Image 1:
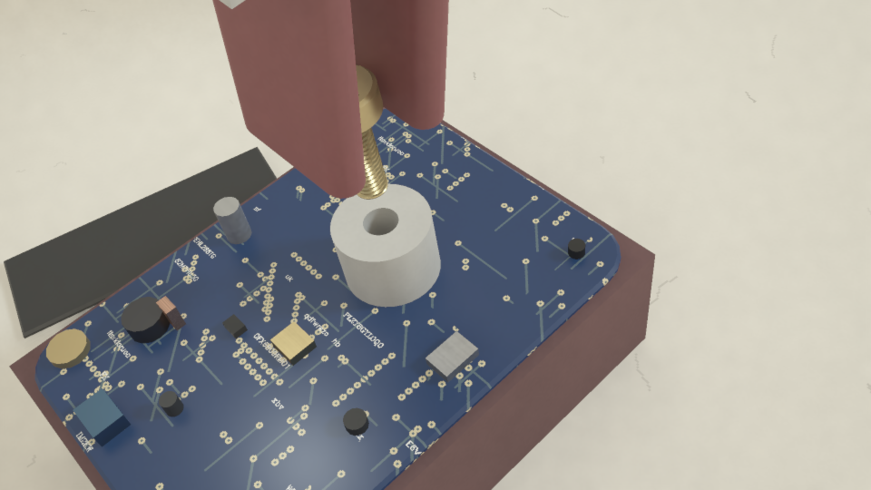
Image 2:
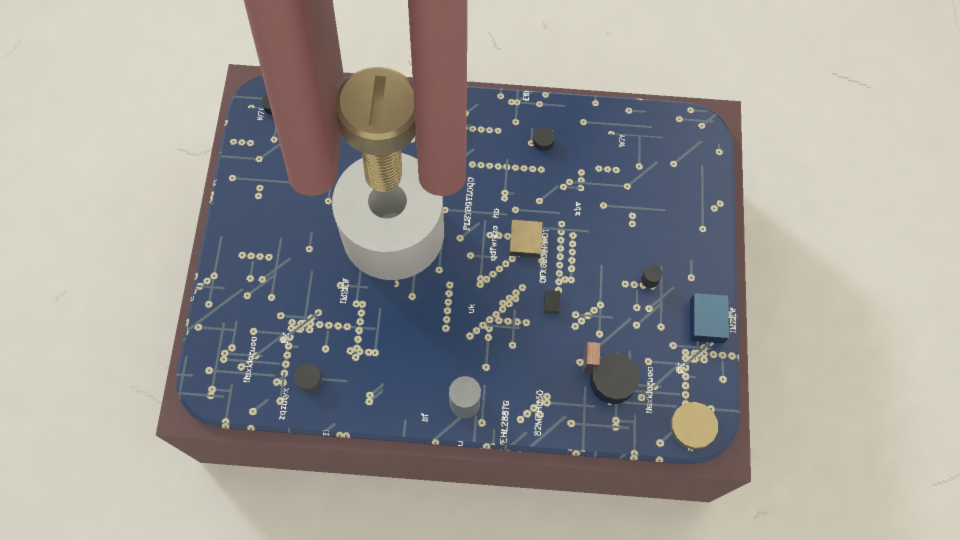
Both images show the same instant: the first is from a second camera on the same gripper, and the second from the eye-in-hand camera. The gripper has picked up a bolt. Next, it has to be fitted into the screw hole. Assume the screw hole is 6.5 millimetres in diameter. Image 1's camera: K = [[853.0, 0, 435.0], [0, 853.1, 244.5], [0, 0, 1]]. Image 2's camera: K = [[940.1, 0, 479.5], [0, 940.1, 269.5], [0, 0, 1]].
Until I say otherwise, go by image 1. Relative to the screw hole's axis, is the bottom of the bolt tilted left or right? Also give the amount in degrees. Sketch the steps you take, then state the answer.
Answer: Bottom at (371, 187)
10 mm back along its center line: (358, 146)
If it were straight, that would be at (360, 145)
The difference has a component of 2.4 px left
At about 6.18 px/mm, that's 2.4 / 6.18 = 0.4 mm
Its top leans asin(0.4 / 10) = 2° that way, so its bottom points right
Final answer: Right, 2°
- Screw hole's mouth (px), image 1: (380, 221)
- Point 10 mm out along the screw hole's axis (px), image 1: (370, 183)
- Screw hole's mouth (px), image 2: (387, 200)
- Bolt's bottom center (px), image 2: (383, 175)
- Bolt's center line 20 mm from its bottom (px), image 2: (378, 111)
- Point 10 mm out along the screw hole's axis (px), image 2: (382, 174)
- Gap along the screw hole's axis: 9.1 mm
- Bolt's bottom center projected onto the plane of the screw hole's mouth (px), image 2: (388, 200)
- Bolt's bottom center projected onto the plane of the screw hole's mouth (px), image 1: (380, 222)
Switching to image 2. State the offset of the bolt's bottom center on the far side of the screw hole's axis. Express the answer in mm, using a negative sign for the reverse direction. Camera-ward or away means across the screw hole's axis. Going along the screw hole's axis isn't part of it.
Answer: +0.1
